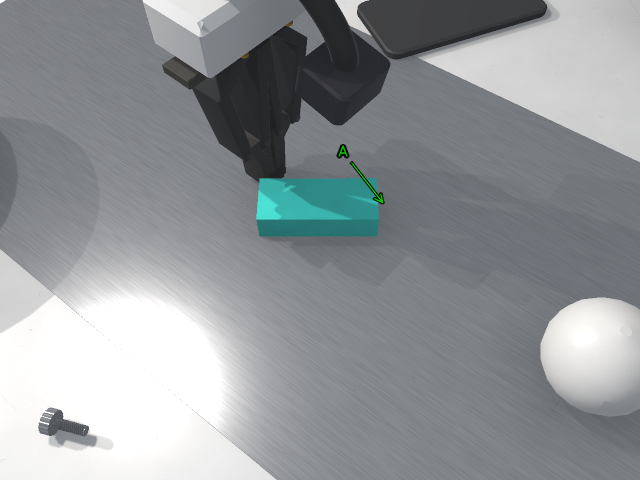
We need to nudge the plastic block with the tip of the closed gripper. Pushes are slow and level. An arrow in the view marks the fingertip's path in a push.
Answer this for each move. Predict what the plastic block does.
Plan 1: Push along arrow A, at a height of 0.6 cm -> It slides, and turns clockwise by about 25° (seen from above).
